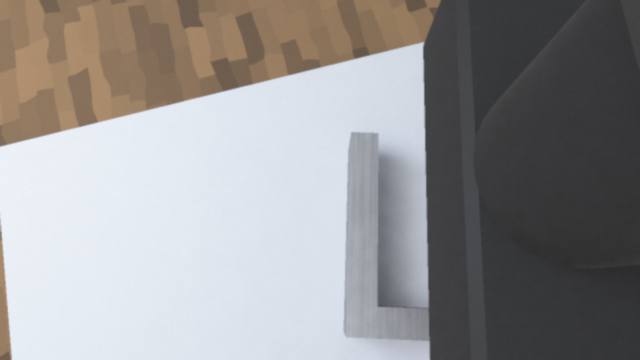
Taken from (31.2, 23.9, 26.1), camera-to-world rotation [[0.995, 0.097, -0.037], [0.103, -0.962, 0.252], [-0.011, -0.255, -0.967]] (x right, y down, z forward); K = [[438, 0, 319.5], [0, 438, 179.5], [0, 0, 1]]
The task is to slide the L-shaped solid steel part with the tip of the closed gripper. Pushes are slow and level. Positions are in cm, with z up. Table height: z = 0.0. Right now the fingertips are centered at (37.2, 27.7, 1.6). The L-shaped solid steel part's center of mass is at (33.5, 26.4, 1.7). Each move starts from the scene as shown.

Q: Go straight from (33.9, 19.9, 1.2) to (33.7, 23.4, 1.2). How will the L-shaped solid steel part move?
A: It slides along with almost no turn.

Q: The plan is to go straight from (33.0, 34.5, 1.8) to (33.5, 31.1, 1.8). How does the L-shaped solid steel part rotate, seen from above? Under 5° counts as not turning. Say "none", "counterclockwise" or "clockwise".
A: none

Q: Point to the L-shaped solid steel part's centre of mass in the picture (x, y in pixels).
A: (370, 253)

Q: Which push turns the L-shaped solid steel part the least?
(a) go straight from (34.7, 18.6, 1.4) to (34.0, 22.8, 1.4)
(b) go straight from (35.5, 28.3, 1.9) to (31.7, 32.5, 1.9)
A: (a)

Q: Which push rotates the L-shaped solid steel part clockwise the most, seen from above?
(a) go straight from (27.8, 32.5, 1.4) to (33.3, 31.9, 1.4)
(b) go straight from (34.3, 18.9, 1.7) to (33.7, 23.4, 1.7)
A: (a)

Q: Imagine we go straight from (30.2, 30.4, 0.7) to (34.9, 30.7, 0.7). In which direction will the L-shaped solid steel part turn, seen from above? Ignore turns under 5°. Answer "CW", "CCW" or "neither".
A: CW

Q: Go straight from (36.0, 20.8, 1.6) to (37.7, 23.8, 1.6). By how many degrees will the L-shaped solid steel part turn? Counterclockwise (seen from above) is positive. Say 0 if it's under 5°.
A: 20

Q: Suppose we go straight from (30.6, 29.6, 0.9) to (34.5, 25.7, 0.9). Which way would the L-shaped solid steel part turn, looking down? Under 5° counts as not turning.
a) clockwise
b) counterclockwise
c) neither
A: a

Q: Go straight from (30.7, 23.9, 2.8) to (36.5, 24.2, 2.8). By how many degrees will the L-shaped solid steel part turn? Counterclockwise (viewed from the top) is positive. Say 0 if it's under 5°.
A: 42
